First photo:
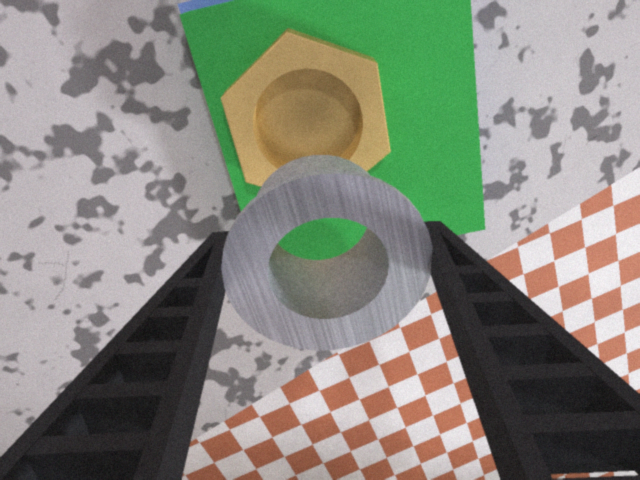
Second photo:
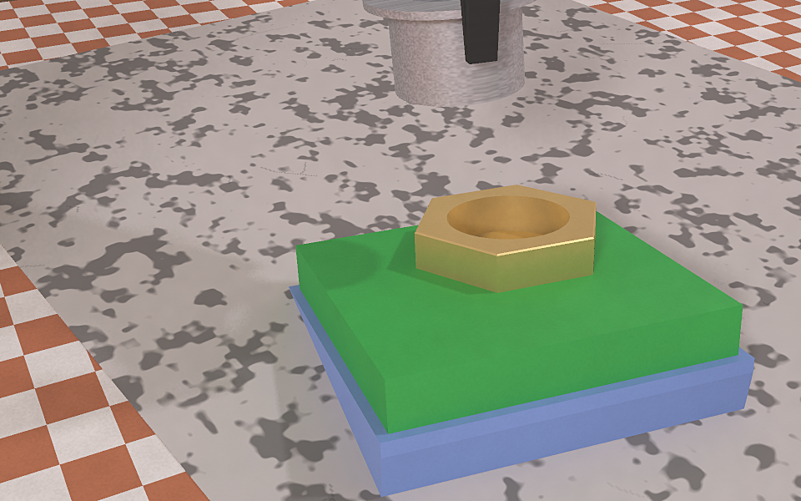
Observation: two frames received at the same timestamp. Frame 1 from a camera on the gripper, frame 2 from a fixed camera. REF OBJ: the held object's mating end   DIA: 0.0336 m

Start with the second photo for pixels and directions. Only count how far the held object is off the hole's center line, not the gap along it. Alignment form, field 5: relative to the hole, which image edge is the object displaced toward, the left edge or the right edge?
Left edge

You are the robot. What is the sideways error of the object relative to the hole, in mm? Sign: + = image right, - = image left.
-12 mm

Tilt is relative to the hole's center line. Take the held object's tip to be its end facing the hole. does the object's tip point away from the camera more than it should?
yes

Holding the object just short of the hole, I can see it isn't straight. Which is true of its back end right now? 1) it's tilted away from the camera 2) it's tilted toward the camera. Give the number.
2

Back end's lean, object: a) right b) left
b

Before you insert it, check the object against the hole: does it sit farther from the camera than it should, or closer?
Closer

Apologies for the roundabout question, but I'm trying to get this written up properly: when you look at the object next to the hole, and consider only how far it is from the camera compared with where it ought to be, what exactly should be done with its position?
Move it farther from the camera
